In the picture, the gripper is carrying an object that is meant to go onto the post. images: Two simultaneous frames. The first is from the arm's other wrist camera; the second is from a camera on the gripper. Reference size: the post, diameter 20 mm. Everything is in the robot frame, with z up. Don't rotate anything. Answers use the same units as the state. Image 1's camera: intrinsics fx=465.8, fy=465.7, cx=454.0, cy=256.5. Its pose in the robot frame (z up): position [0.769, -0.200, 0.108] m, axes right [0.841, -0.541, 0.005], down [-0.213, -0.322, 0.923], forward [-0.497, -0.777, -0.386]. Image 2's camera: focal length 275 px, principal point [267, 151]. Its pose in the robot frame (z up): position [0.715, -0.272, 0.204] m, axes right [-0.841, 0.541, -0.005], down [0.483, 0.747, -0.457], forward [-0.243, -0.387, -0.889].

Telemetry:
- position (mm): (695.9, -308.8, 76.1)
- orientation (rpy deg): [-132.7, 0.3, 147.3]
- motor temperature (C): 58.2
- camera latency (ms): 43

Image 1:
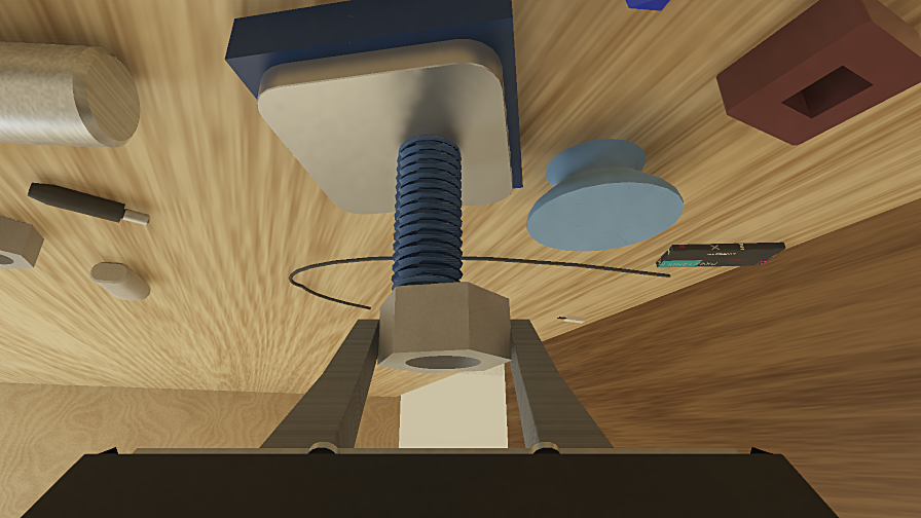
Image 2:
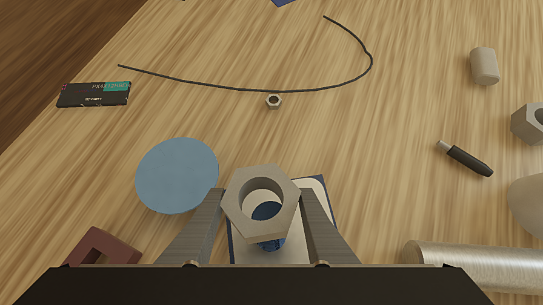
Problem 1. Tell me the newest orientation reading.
[-132.7, 0.3, 147.3]

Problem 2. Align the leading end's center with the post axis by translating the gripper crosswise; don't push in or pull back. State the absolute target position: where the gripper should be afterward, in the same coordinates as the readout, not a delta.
(695.1, -302.0, 76.1)
